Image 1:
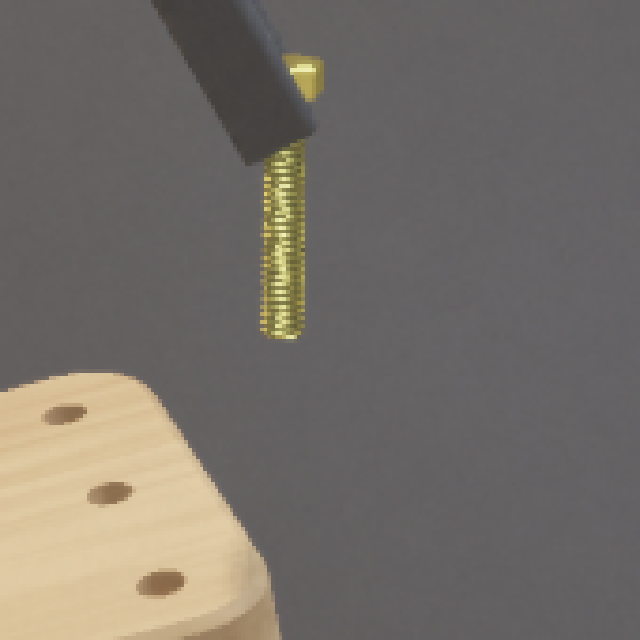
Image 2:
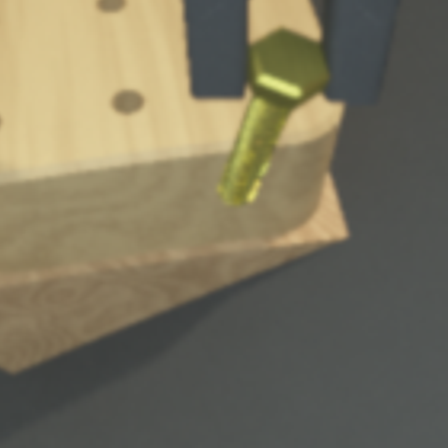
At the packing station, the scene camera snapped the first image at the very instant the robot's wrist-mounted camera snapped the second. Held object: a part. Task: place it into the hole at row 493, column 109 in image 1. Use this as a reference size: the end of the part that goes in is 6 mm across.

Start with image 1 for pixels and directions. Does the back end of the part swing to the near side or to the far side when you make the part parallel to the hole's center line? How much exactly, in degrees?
near side, 7°

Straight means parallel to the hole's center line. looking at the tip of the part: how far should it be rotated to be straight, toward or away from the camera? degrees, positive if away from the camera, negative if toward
+7°

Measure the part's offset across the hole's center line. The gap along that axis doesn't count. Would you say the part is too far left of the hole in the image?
No

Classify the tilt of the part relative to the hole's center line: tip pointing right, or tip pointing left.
left

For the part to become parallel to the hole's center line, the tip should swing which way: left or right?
right

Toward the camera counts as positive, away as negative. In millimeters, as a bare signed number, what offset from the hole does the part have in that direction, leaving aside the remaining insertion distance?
-19.8

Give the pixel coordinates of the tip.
(282, 333)

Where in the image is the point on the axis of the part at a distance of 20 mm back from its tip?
(284, 195)

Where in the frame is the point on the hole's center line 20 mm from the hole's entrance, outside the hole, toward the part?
(83, 363)

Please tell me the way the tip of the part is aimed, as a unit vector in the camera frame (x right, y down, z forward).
[0.04, 0.96, 0.29]

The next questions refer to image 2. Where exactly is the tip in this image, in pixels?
(235, 190)

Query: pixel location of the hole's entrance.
(127, 101)

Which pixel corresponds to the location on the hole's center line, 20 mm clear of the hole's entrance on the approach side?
(121, 26)

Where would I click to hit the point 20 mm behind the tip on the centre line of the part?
(260, 131)

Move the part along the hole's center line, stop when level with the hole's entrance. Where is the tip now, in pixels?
(232, 223)

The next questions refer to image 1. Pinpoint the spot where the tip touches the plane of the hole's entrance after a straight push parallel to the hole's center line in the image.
(293, 395)
